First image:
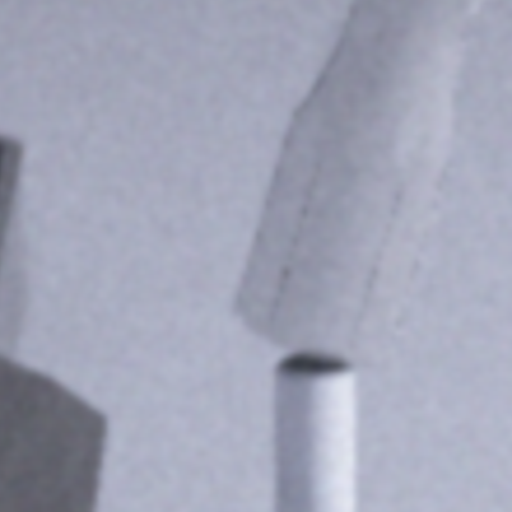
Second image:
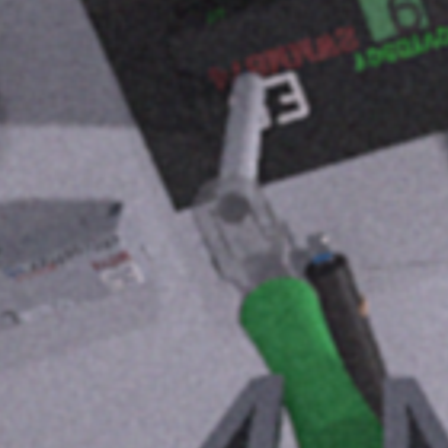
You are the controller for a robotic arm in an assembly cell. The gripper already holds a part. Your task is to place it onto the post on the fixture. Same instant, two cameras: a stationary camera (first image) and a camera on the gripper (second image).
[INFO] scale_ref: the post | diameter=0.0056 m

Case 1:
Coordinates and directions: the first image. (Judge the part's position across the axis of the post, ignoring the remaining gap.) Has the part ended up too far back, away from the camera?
Yes
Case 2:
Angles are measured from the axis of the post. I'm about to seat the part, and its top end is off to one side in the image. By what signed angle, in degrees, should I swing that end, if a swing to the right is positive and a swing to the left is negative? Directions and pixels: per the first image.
-16.1°
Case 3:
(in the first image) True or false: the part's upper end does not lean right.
false
